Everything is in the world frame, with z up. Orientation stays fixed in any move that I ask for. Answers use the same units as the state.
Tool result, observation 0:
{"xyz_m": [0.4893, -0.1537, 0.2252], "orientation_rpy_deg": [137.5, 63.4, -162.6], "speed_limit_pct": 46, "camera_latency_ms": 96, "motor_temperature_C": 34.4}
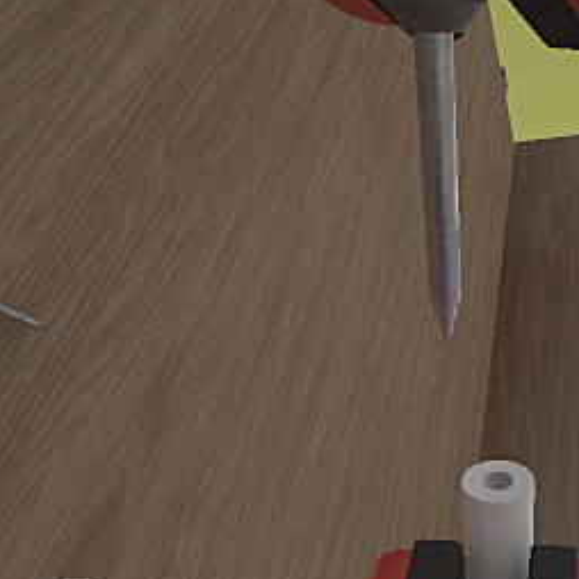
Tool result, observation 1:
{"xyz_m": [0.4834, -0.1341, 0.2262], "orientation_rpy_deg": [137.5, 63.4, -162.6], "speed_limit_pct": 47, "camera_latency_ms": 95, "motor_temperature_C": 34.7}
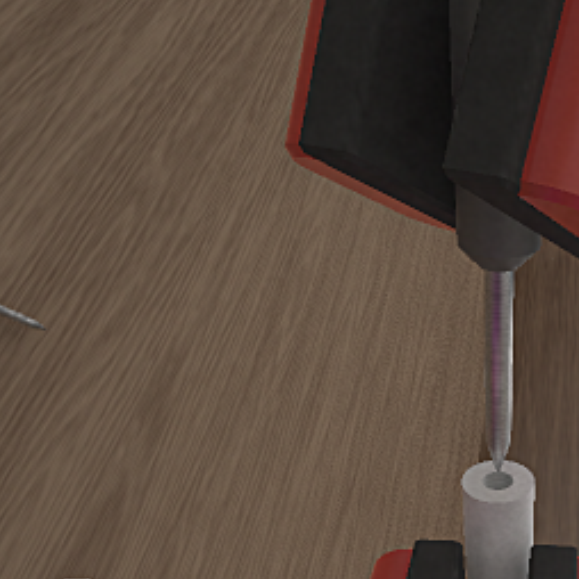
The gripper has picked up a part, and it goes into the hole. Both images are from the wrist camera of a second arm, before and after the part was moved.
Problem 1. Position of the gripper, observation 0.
[0.4893, -0.1537, 0.2252]
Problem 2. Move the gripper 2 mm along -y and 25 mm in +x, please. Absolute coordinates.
[0.5084, -0.1361, 0.2262]
